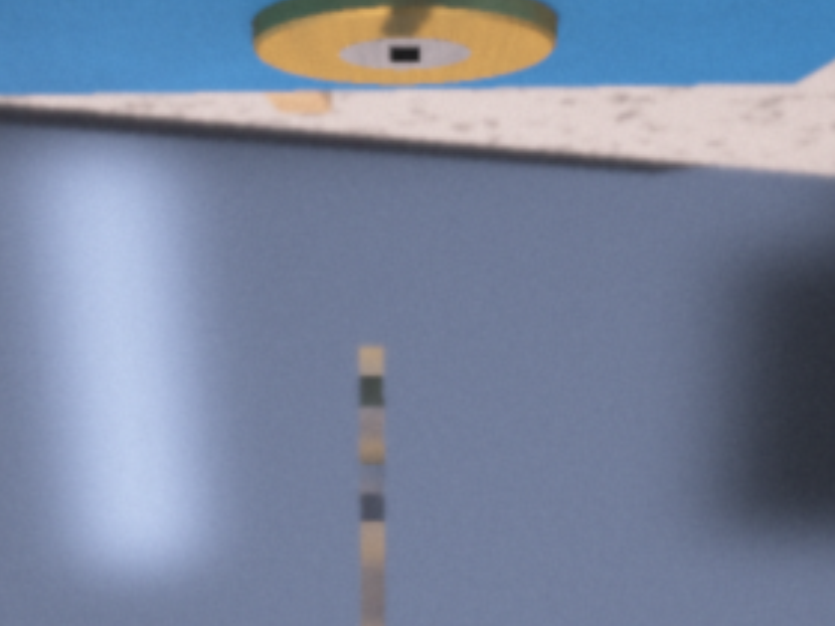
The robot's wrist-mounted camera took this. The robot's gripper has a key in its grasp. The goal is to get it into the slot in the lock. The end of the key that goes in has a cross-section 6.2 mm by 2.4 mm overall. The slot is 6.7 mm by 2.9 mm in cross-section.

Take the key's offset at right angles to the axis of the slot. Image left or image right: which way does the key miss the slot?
Image left
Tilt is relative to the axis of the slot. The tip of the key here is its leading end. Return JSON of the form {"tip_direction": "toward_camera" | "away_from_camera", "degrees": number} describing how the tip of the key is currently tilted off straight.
{"tip_direction": "away_from_camera", "degrees": 12}
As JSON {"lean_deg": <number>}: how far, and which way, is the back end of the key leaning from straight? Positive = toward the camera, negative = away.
{"lean_deg": 12}
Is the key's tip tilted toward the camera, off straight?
No.
